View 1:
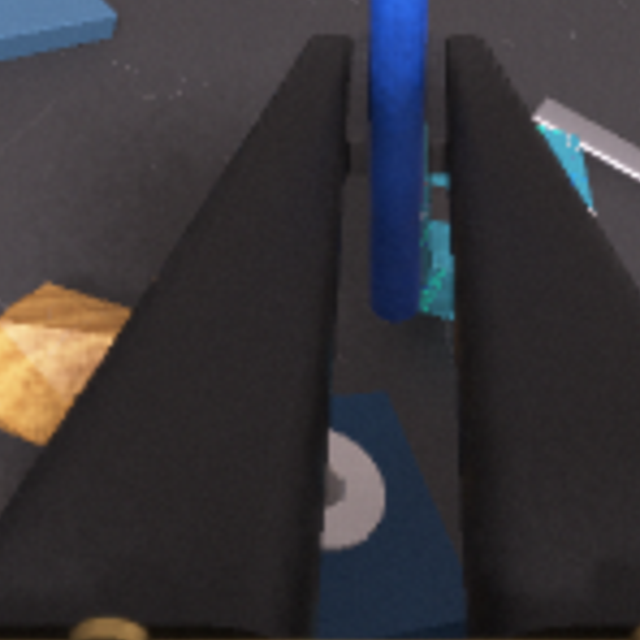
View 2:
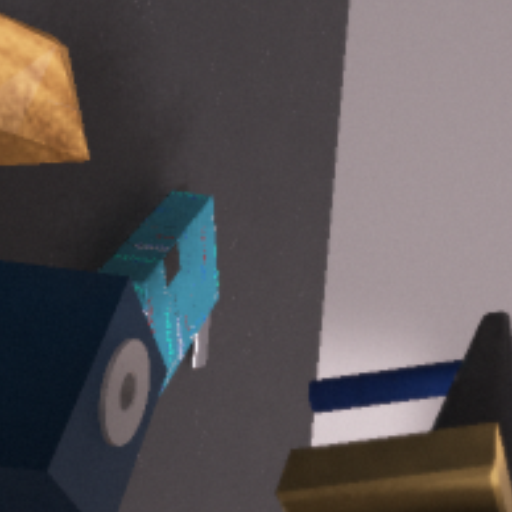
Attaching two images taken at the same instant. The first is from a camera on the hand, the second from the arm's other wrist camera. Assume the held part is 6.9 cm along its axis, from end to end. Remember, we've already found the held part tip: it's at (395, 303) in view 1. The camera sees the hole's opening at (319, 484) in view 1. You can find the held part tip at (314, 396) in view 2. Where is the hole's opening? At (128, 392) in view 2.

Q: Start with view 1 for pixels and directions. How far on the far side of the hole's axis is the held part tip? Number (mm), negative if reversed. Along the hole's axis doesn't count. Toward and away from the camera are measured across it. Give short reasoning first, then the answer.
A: View 1: leading end at (395, 303), hole at (319, 484)
View 2: leading end at (314, 396), hole at (128, 392)
Let g be the gap along the axis, d the offset away from view 1's camera, and s the offset to the right in view 1
s ≈ -1.6 mm
In view 1 it looks 25.8 mm out along the axis: 0.64 g + 0.77 d = 25.8
In view 2 it looks 33.8 mm out along the axis: 0.94 g + 0.32 d + 0.13 s = 33.8
Solving: g = 34.5 mm, d = 4.8 mm
Answer: 4.8
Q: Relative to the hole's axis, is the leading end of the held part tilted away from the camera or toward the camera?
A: Away
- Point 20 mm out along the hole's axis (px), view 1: (361, 398)
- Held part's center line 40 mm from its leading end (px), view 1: (397, 70)
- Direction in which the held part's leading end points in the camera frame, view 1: [-0.02, 0.83, 0.55]
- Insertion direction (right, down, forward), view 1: [-0.34, 0.80, 0.50]
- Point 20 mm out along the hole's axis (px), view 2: (235, 403)
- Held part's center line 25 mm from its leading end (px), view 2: (433, 380)
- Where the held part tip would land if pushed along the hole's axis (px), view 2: (138, 377)
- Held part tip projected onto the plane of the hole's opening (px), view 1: (321, 456)
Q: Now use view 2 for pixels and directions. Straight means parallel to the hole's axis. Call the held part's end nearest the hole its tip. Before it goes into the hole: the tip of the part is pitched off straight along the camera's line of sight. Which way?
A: Away from the lens
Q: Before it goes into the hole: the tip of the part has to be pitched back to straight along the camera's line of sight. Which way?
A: Toward the lens
